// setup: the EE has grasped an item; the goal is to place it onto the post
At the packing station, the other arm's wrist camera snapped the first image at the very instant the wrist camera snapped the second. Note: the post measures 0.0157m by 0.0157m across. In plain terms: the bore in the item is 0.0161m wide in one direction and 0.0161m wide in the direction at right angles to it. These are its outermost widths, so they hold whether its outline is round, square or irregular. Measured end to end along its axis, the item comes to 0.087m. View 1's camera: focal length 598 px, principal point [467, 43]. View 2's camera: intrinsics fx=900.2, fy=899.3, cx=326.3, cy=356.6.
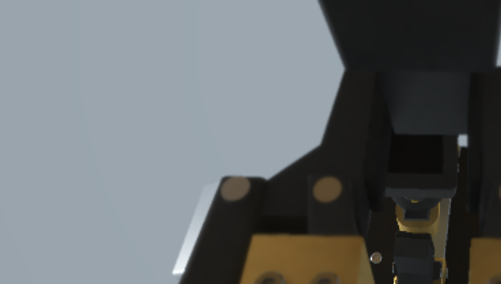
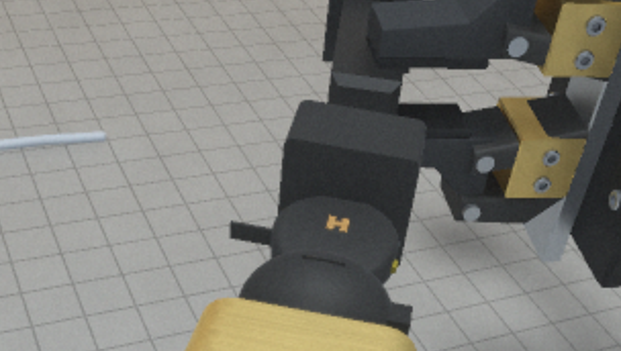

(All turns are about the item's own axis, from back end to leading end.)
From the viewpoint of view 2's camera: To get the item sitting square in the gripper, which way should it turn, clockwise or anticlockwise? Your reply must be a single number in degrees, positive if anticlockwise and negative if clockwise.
5

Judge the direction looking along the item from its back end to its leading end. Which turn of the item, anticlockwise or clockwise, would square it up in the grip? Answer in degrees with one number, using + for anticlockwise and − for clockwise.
5
